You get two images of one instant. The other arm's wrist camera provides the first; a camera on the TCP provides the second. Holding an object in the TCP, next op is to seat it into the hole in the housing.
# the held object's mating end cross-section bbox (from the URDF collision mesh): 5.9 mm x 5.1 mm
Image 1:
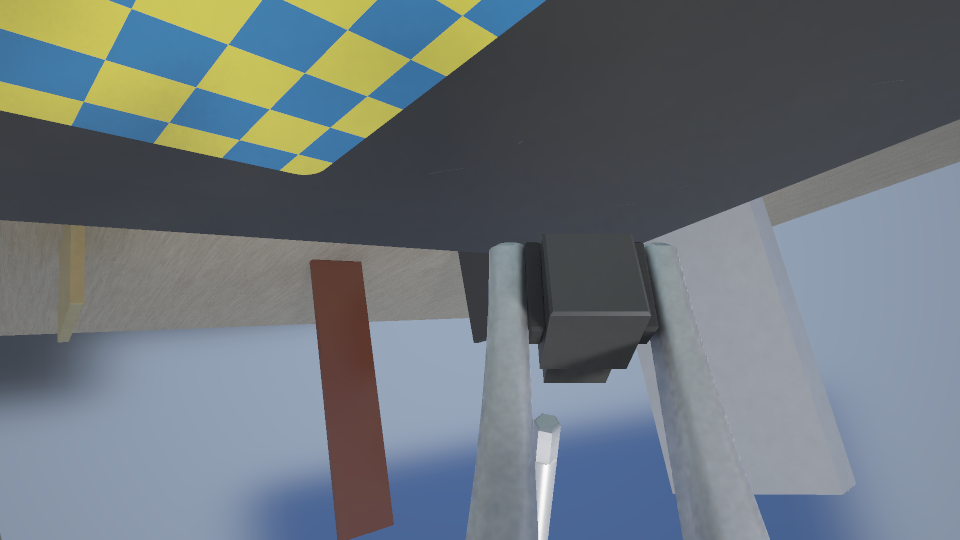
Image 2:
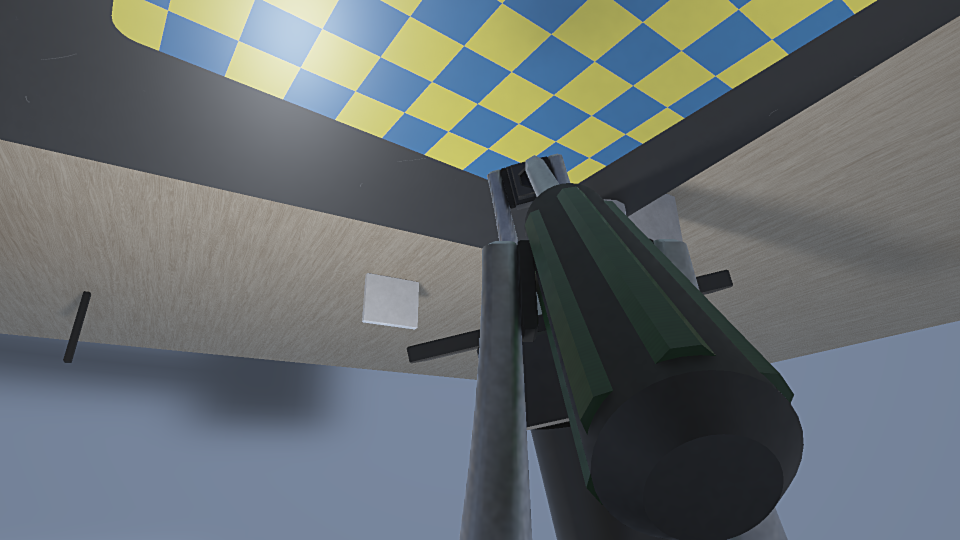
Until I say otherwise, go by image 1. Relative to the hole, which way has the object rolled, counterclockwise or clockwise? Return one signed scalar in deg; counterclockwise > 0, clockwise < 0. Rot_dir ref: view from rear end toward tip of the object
-15

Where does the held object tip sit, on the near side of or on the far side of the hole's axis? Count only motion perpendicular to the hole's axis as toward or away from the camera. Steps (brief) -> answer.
Tip at (547, 422), hole at (570, 353)
Gap along the axis ≈ 27.4 mm
Pushed straight in, it lands at (563, 361)
Its miss has a component of 9.4 px to the near side
Scale that way ≈ 5.0 px/mm
Offset = 9.4 / 5.0 = 1.9 mm
Answer: near side

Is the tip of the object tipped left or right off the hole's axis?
left

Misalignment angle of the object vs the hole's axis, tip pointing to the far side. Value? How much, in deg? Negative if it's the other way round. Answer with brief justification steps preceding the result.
Tip at (547, 422)
30 mm back along its center line: (538, 510)
If it were straight, that would be at (535, 466)
The difference has a component of 42.9 px to the near side
At about 4.05 px/mm, that's 42.9 / 4.05 = 10.6 mm
Its rear end leans asin(10.6 / 30) = 21° that way, so its tip points to the far side
Answer: 21

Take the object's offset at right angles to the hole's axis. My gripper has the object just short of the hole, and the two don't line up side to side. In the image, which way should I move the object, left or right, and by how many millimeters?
Right, 0.9 mm

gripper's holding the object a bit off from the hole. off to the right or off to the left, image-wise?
to the left
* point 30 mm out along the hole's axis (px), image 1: (552, 420)
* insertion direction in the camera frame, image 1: [0.00, -0.61, -0.79]
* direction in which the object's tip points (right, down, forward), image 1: [0.01, -0.86, -0.51]
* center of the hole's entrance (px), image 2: (528, 177)
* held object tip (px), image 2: (534, 164)
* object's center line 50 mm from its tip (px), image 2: (557, 208)
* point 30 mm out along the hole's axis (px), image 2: (527, 159)
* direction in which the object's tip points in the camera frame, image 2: [0.00, -0.36, 0.93]
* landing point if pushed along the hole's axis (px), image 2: (534, 180)

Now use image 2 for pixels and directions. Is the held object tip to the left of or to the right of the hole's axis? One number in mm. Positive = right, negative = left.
1.8

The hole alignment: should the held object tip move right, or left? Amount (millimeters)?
left, 1.8 mm
